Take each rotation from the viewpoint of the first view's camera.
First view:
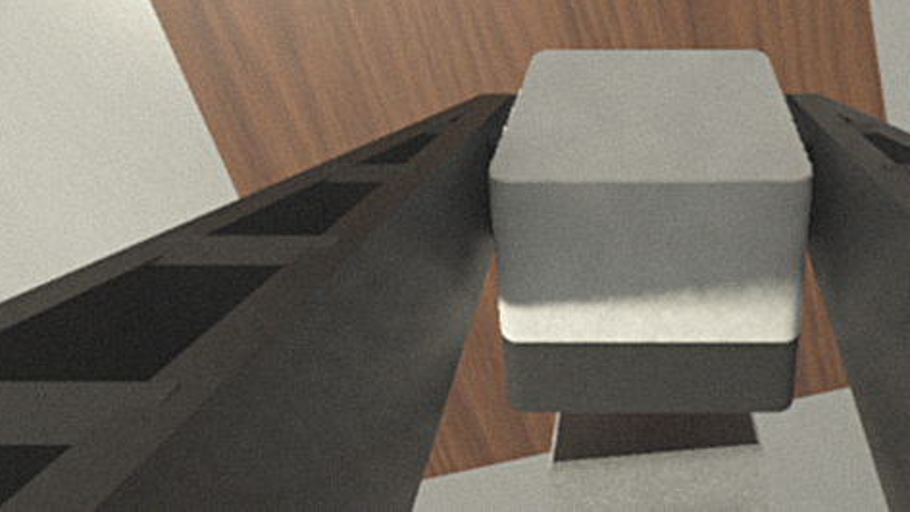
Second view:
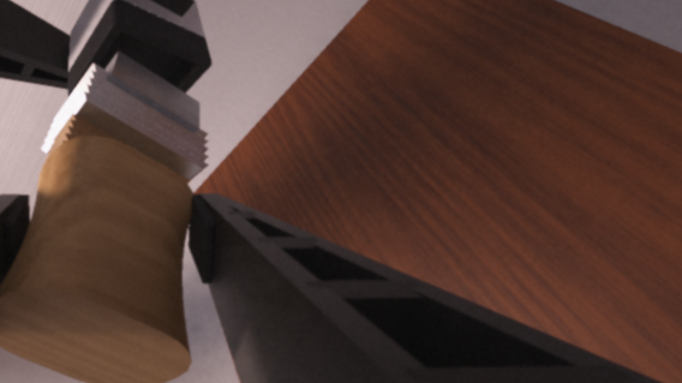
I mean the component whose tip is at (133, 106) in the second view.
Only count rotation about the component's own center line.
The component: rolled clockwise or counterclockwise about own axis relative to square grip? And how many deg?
Counterclockwise, 31°
